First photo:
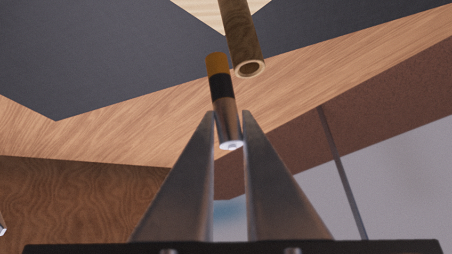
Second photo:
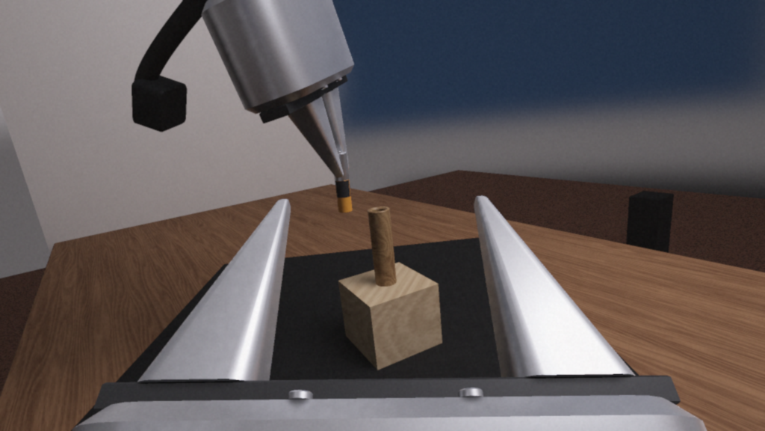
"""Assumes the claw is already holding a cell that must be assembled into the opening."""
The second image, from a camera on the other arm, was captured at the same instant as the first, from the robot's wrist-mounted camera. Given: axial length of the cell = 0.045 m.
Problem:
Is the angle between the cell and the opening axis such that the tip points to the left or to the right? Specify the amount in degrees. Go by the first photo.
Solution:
Right, 1 degree

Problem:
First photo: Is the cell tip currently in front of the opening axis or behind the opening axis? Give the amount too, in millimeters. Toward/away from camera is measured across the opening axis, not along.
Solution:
In front, 23.8 mm

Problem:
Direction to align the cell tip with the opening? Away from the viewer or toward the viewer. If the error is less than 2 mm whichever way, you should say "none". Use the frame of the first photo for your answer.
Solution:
Away

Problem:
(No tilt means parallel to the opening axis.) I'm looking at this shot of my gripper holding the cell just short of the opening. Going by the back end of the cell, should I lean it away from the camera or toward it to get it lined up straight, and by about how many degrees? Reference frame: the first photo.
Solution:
Toward the camera, 2°

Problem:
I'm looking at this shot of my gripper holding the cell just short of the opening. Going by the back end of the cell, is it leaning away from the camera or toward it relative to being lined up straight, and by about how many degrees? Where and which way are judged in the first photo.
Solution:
Away from the camera, 2°
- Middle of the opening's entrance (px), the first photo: (249, 69)
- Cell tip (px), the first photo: (215, 57)
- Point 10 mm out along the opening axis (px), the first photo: (253, 85)
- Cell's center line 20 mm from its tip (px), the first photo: (222, 95)
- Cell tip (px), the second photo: (345, 211)
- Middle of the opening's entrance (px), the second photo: (378, 209)
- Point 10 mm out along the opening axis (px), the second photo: (377, 196)
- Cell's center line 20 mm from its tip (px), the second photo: (342, 185)
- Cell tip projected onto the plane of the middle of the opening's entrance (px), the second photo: (346, 216)
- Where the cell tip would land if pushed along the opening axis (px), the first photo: (214, 50)

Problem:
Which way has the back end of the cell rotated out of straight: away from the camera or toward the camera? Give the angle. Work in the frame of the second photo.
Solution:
Toward the camera, 2°

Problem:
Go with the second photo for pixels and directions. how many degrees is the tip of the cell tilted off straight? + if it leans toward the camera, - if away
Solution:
-2°

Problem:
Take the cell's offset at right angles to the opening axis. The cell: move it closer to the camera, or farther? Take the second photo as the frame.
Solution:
Farther

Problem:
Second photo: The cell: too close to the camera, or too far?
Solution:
Too close
